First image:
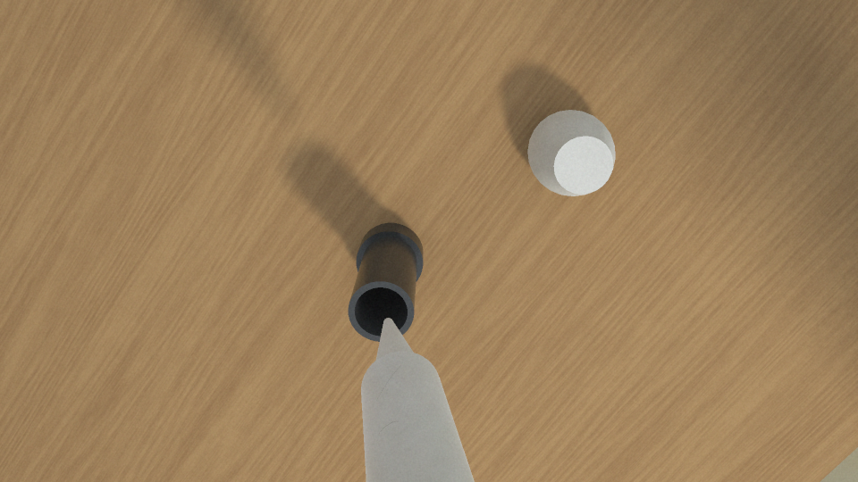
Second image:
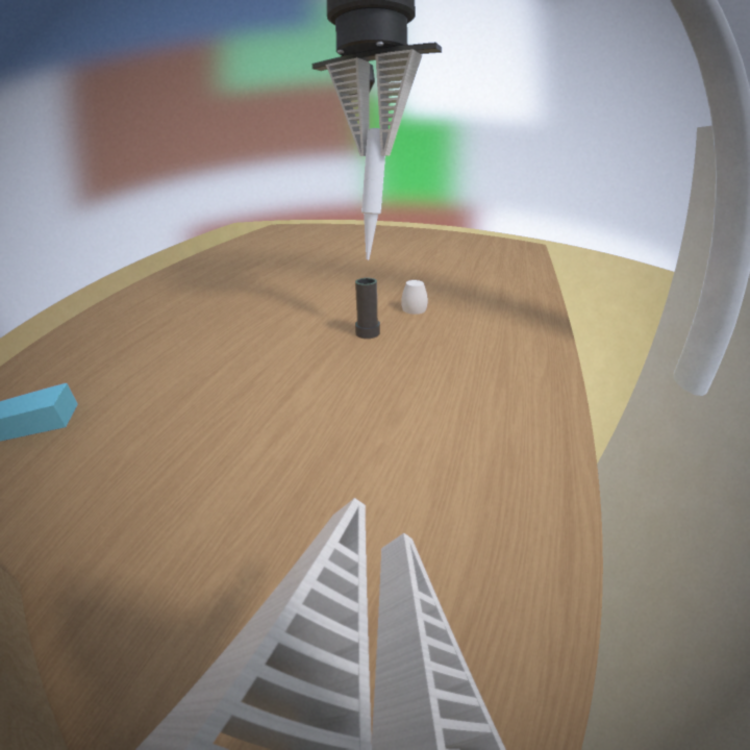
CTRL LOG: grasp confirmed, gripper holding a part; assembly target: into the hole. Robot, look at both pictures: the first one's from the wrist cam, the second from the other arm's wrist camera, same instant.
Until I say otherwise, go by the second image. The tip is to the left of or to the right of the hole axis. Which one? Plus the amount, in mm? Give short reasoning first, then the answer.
Tip at (367,259), hole at (366,281)
Gap along the axis ≈ 17.7 mm
Pushed straight in, it lands at (368,278)
Its miss has a component of 2.3 px right
Scale that way ≈ 1.17 px/mm
Offset = 2.3 / 1.17 = 2.0 mm
Final answer: Right, 2.0 mm
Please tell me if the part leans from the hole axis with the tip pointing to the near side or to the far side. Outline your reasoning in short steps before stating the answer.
If it were straight, the part would be seen about 74° from end-on
It's seen about 82° from end-on
Its tail end leans 82 - 74 = 8° to the far side, so its tip points to the near side
Final answer: Near side
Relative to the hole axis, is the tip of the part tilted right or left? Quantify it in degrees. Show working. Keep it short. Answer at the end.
Tip at (367,259)
50 mm back along its center line: (371,200)
If it were straight, that would be at (365,201)
The difference has a component of 6.2 px right
At about 1.24 px/mm, that's 6.2 / 1.24 = 5.0 mm
Its tail end leans asin(5.0 / 50) = 6° that way, so its tip points left
Final answer: Left, 6 deg
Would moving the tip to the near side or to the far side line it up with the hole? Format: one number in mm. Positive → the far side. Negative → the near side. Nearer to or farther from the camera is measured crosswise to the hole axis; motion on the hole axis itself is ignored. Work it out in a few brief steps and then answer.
The second image: tip at (367,259), hole at (366,281)
The first image: tip at (388,322), hole at (381,312)
Let g be the gap along the axis, d the offset away from the second image's camera, and s the offset to the right in the second image
s ≈ 2.0 mm
In the second image it looks 18.6 mm out along the axis: 0.94 g + 0.33 d = 18.6
In the first image it looks 2.3 mm out along the axis: 0.42 g - 0.91 d + 0.04 s = 2.3
Solving: g = 17.8 mm, d = 5.8 mm
Final answer: -5.8
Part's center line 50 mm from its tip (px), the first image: (405,411)
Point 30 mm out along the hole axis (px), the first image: (372,363)
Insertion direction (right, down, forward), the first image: [0.00, -0.31, 0.95]
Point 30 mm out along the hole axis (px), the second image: (364,247)
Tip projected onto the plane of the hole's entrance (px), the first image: (392,295)
